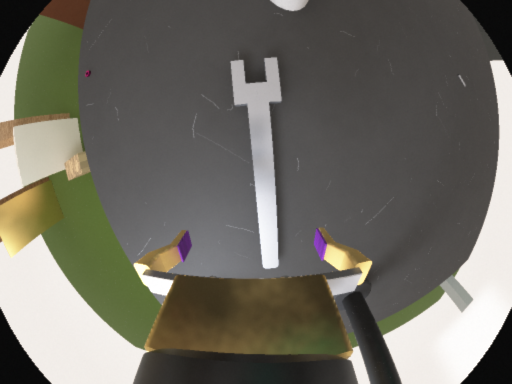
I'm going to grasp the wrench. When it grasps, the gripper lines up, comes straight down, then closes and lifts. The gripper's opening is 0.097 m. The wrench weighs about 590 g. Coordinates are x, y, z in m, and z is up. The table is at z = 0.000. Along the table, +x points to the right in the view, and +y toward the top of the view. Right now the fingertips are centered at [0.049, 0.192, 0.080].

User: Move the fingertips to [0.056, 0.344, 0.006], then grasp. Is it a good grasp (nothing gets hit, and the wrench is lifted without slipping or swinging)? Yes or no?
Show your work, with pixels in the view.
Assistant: Open fingertips: [214, 66] and [306, 65]
Their height above the table: 0.006 m
Way in: clear.
The fingers overlap it by 0.007 m from their tips.
Width at the pads: 0.046 m
Once gripped, the pads press on it head-on.
Weight: about 590 g
Center of mass: [263, 166], 0.112 m horizontally from the middle of where it's gripped
That's more twist than the pads can resist.
Answer: No
